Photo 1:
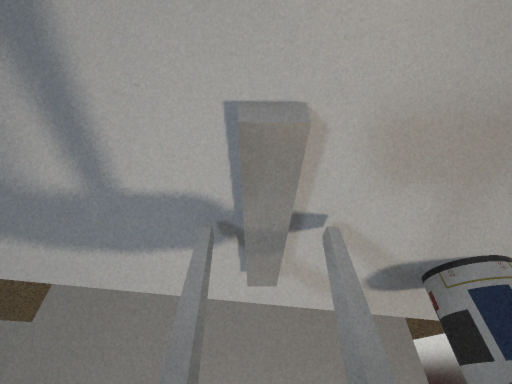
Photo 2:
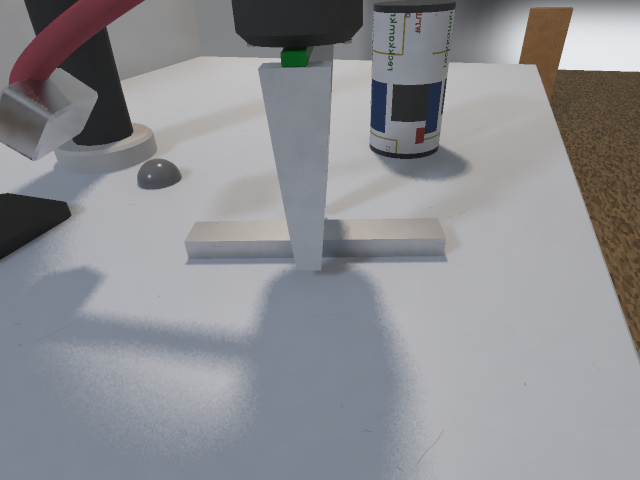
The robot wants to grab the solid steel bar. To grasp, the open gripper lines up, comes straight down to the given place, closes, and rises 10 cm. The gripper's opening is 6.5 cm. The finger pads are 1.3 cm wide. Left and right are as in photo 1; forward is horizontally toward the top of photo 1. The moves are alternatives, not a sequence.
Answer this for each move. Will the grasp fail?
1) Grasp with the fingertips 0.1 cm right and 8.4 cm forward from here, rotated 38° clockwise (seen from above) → Yes.
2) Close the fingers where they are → No.
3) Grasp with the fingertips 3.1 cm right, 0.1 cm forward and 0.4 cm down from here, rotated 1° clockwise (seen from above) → Yes.
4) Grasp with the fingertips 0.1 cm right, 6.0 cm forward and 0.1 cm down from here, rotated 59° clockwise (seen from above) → Yes.
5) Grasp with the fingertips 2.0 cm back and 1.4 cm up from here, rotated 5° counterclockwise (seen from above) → Yes.
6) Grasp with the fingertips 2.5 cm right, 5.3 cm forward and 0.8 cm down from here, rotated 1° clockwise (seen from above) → Yes.
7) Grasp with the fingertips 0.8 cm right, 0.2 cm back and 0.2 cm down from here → No.
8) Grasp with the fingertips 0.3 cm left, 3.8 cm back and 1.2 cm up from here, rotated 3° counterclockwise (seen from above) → Yes.
